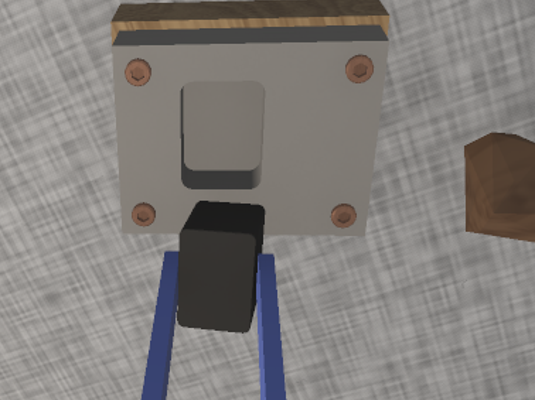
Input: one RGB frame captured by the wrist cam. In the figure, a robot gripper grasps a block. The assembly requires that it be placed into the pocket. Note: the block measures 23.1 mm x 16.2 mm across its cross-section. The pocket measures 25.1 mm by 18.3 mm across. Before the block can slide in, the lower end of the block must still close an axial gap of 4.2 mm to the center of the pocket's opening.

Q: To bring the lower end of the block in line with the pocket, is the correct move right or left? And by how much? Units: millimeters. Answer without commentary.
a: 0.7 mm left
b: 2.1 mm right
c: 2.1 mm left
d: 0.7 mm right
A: c
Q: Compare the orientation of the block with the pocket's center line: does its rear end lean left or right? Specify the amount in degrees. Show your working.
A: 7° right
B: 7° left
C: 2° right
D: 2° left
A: Leading end at [227, 249]
20 mm back along its center line: [215, 281]
If it were straight, that would be at [226, 293]
The difference has a component of 11.8 px left
At about 4.69 px/mm, that's 11.8 / 4.69 = 2.5 mm
Its rear end leans asin(2.5 / 20) = 7° that way, so its leading end points right
Answer: B
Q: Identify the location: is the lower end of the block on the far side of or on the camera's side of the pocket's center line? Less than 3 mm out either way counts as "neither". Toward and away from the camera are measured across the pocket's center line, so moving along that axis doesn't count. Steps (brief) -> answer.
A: Leading end at [227, 249], pocket at [221, 137]
Gap along the axis ≈ 4.2 mm
Pushed straight in, it lands at [227, 241]
Its miss has a component of 103.6 px away from the camera
Scale that way ≈ 3.98 px/mm
Offset = 103.6 / 3.98 = 26.0 mm
Answer: far side
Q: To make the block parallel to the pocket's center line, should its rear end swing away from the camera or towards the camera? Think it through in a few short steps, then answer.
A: Leading end at [227, 249]
20 mm back along its center line: [215, 281]
If it were straight, that would be at [226, 293]
The difference has a component of 10.3 px towards the camera
At about 4.0 px/mm, that's 10.3 / 4.0 = 2.6 mm
Its rear end leans asin(2.6 / 20) = 7° that way, so its leading end points away from the camera
Answer: away
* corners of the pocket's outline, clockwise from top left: [180, 81], [265, 80], [260, 189], [181, 189]
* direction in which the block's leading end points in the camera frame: [0.24, -0.42, 0.87]
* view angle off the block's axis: 22°
